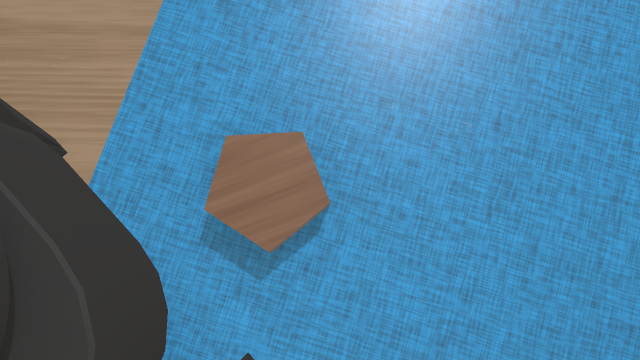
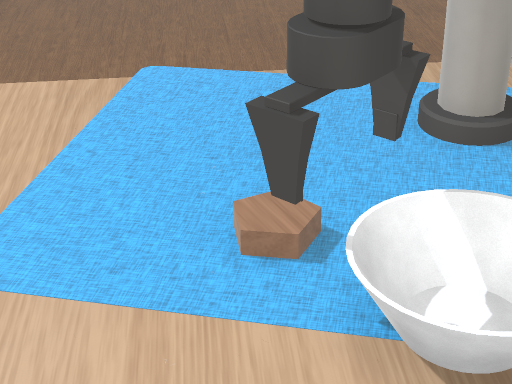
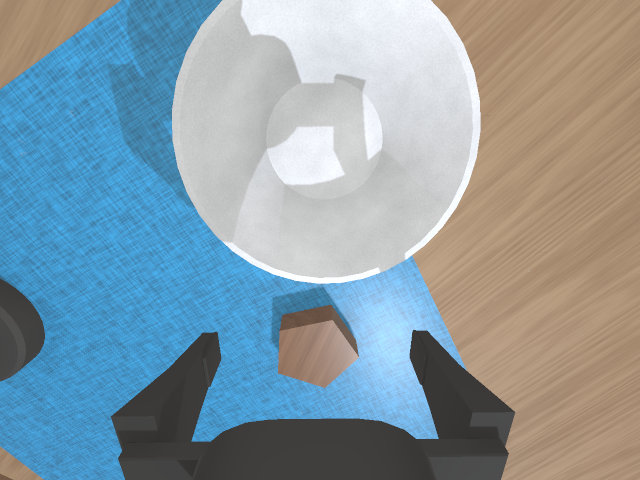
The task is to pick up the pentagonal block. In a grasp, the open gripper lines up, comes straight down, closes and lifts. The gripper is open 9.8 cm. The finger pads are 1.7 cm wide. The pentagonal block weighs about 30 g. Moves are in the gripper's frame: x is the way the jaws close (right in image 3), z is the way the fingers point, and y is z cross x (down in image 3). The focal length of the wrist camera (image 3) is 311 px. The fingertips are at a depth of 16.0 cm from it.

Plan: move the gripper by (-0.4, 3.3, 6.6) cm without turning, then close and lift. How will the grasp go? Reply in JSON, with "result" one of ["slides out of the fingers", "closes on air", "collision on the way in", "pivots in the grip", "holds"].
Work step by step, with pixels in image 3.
Open fingertips: (245, 321) and (376, 320)
Their height above the table: 0.7 cm
Way in: clear.
The fingers overlap it by 1.3 cm from their tips.
Width at the pads: 4.8 cm
Once gripped, the pads press on it about 20° from head-on.
Weight: about 30 g
Center of mass: (314, 345), 2.1 cm horizontally from the middle of where it's gripped
The pads can hold that.
Answer: {"result": "holds"}
